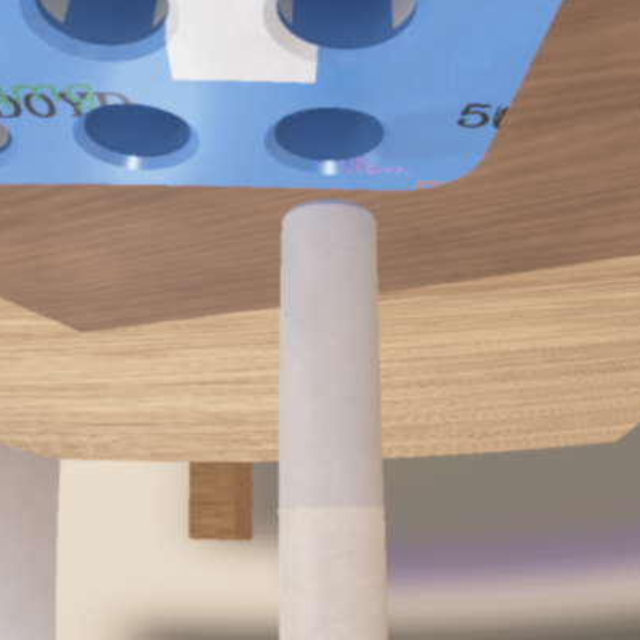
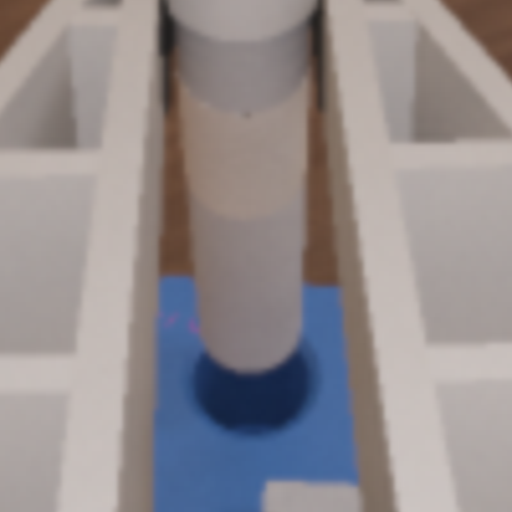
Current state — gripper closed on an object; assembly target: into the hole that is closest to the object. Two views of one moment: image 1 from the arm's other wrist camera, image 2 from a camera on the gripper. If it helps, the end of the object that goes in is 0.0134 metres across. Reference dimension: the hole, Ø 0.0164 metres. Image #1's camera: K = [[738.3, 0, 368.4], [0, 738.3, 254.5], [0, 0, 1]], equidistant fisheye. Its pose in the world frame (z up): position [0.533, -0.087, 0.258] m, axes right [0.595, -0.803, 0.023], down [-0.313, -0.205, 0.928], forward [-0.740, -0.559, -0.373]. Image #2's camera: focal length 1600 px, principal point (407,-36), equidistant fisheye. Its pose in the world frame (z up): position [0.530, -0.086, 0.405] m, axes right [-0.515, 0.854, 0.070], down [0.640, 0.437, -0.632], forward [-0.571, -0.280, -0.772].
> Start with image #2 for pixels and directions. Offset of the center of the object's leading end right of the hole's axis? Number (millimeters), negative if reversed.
0
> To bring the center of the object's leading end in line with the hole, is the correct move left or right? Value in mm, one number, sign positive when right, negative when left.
0
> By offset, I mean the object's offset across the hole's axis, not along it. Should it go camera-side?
Yes.
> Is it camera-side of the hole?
No.
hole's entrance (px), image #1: (329,143)
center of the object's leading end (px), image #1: (328,217)
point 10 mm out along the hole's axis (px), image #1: (329,203)
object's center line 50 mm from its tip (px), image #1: (332,579)
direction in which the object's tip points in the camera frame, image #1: [-0.02, -0.93, 0.37]
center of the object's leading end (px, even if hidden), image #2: (250,329)
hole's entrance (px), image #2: (251,376)
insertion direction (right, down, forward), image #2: [-0.07, 0.63, 0.77]
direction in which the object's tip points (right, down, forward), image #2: [-0.07, 0.63, 0.77]
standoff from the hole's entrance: 11 mm
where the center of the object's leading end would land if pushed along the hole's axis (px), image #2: (251,364)
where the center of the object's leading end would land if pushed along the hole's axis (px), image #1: (328,148)
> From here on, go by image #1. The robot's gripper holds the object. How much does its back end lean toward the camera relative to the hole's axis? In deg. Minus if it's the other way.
0
